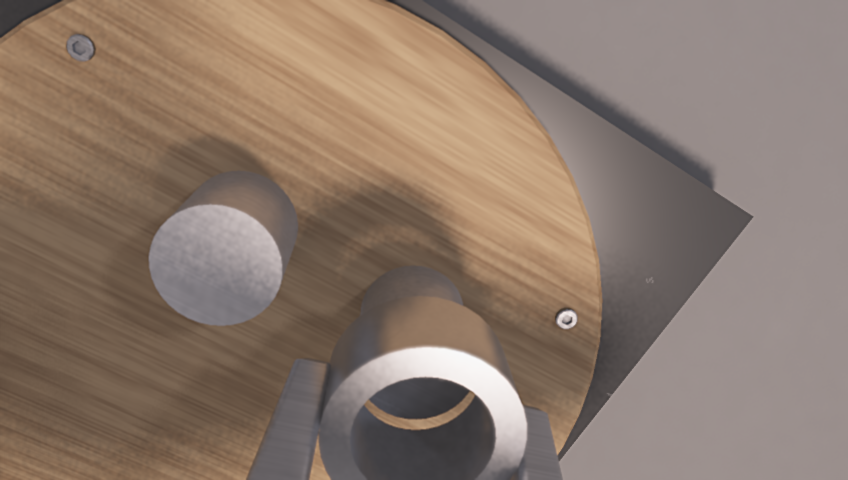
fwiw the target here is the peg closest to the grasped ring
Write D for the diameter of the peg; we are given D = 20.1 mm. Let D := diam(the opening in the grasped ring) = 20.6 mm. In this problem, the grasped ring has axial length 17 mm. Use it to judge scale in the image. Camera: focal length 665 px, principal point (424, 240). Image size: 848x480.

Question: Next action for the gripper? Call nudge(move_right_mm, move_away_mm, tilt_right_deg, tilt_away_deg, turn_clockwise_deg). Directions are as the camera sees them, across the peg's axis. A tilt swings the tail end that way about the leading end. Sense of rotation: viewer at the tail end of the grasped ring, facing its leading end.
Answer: nudge(0.1, -0.2, 0, 0, 0)
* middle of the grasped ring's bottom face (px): (417, 376)
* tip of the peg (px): (417, 368)
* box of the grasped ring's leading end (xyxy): [328, 296, 506, 450]
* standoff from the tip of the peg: 2.1 mm
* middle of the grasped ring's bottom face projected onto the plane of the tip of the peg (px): (417, 369)
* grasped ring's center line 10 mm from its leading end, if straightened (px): (421, 412)
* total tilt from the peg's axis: 0°
